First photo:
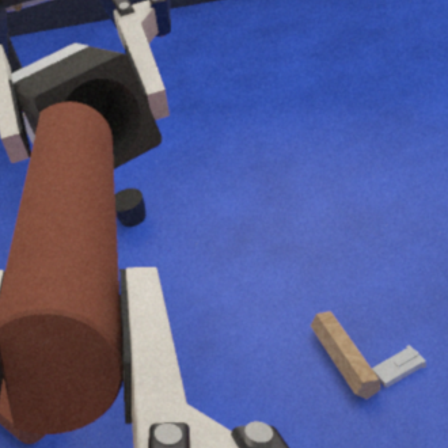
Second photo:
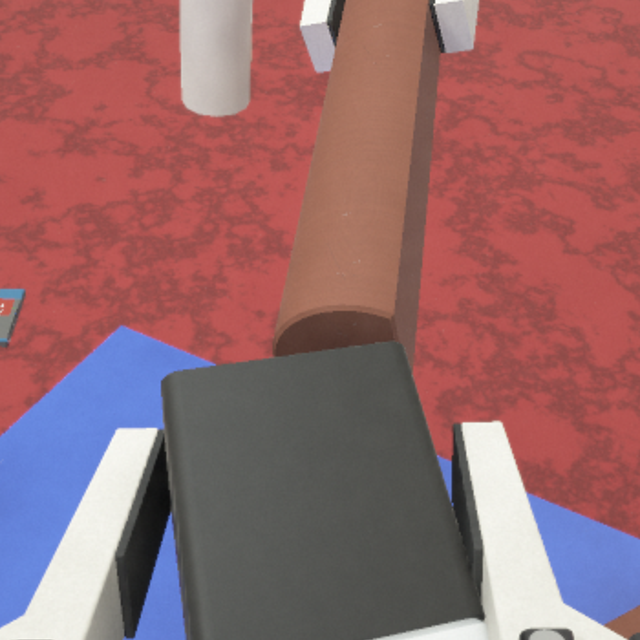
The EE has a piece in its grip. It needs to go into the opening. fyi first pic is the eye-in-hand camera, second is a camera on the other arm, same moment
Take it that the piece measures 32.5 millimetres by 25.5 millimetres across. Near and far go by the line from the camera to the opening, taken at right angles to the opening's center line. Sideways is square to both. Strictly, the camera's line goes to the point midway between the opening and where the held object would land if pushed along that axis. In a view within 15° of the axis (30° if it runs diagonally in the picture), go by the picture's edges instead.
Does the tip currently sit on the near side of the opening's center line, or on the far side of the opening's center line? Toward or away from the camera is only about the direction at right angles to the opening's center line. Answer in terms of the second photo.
far side

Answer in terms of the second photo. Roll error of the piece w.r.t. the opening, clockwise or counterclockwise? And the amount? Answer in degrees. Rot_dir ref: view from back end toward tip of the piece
clockwise, 15.5 degrees

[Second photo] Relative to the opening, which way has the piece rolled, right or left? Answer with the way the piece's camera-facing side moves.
left

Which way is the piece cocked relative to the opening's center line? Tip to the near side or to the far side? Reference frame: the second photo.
near side

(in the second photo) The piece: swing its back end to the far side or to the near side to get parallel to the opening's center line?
near side

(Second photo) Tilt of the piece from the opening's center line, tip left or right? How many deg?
left, 18.7 degrees

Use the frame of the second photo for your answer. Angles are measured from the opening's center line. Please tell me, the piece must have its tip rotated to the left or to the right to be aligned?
To the right.
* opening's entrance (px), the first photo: [100, 120]
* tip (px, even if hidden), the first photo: [69, 141]
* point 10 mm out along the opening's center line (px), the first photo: [108, 124]
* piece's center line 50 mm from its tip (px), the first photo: [63, 201]
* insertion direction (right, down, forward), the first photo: [-0.30, -0.14, 0.94]
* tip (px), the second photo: [354, 361]
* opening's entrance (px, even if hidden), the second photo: [279, 415]
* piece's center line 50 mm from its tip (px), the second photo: [379, 183]
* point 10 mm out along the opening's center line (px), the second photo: [270, 368]
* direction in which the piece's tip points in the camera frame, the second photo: [-0.09, 0.71, -0.70]
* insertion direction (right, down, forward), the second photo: [0.24, 0.76, -0.60]
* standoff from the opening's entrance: 8.5 mm
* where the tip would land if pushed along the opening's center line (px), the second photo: [365, 400]
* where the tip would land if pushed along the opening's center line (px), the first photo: [64, 137]

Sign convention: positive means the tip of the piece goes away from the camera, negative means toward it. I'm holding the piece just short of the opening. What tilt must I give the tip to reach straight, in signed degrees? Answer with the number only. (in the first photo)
-8.1

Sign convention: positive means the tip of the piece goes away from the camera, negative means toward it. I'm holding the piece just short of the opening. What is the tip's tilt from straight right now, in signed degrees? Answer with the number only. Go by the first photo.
8.1

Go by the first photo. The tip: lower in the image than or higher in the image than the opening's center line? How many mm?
lower, 13.2 mm

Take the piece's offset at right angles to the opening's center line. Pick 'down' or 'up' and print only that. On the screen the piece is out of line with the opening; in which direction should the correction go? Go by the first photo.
up
